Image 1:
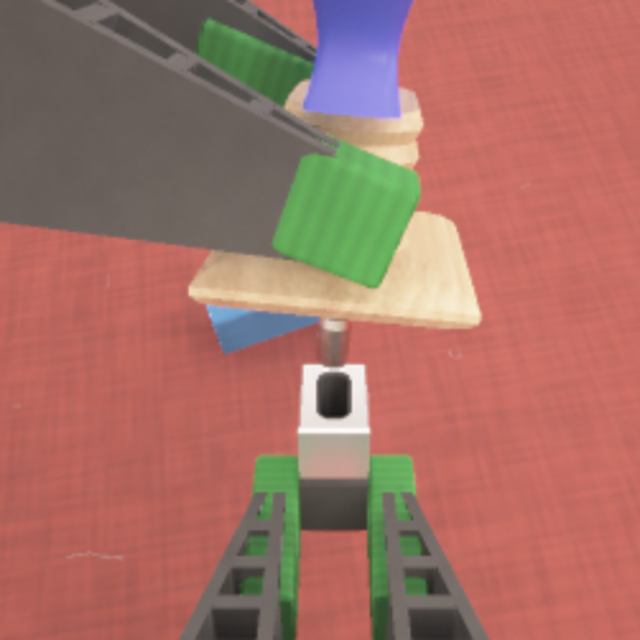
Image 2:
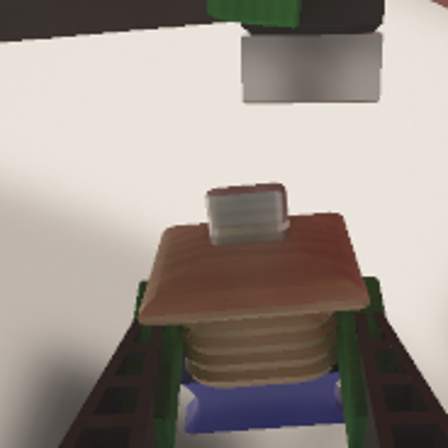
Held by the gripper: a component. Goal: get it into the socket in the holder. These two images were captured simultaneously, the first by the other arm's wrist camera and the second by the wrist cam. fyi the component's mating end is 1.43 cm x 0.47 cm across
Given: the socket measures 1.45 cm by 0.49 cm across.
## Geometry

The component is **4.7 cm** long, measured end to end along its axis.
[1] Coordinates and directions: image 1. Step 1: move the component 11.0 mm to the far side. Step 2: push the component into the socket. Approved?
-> Not yet. Tilt the component's back end 5° left and 4° to the near side, pivoting on its tip. Roll it 4° counterclockwise, as seen from its back end. Then make that move, and push it straight in.

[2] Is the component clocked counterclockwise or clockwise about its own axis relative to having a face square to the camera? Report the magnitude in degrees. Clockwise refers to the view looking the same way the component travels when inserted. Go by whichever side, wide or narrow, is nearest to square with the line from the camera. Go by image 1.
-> clockwise, 1°
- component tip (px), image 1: [333, 348]
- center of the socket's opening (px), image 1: [334, 394]
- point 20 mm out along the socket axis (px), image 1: [334, 288]
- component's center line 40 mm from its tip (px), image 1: [359, 53]
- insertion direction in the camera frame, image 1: [0.00, 0.81, 0.58]
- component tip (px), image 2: [245, 189]
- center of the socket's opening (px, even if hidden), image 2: [310, 98]
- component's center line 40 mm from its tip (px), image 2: [264, 381]
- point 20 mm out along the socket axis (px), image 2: [308, 215]
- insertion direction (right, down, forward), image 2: [-0.02, -0.94, -0.35]
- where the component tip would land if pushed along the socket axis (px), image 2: [243, 98]
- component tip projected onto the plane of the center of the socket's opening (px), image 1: [333, 430]

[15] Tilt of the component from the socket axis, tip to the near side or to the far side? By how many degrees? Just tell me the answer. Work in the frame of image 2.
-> near side, 4°

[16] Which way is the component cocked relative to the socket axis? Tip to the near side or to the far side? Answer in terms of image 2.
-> near side
